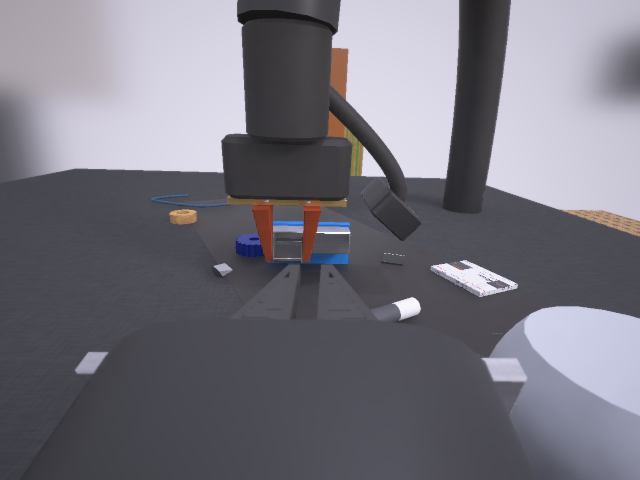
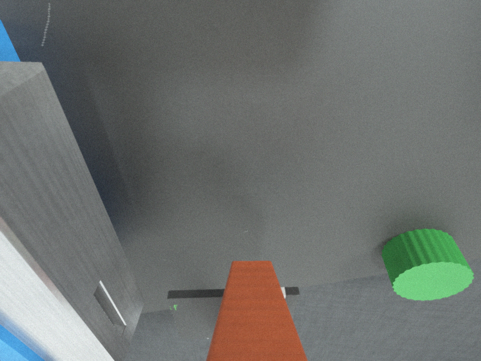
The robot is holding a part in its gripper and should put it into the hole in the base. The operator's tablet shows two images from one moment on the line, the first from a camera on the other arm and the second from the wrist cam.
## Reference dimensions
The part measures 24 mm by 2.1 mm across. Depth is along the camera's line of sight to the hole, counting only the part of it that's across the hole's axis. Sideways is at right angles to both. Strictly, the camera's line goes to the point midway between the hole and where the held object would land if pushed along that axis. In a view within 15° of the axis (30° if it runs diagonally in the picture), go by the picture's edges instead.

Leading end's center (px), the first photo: x=288, y=245
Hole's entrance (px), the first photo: x=289, y=239
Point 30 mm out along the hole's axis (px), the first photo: x=287, y=250
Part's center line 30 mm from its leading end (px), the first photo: x=287, y=260
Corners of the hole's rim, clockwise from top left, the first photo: x=276, y=238, x=301, y=238, x=301, y=241, x=276, y=241
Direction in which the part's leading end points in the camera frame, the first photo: [-0.04, -0.42, 0.91]
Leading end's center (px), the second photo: x=174, y=317
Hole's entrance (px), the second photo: x=111, y=311
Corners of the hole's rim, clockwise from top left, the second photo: x=100, y=281, x=125, y=325, x=121, y=337, x=94, y=294
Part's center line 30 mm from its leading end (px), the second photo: x=285, y=313
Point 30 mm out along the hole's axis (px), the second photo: x=220, y=321
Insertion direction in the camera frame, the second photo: [-1.00, -0.05, 0.06]
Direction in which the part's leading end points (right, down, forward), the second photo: [-1.00, 0.02, -0.02]
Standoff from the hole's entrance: 17.5 mm
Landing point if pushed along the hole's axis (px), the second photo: x=111, y=311
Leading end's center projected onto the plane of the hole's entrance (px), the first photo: x=289, y=239

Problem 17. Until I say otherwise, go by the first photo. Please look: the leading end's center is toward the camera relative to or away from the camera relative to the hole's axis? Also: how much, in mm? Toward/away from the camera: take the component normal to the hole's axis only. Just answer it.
Toward, 0.1 mm

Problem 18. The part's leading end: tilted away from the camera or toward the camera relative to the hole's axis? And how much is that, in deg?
Toward, 6.4 degrees

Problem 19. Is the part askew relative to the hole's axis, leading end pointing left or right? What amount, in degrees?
Left, 0.8 degrees
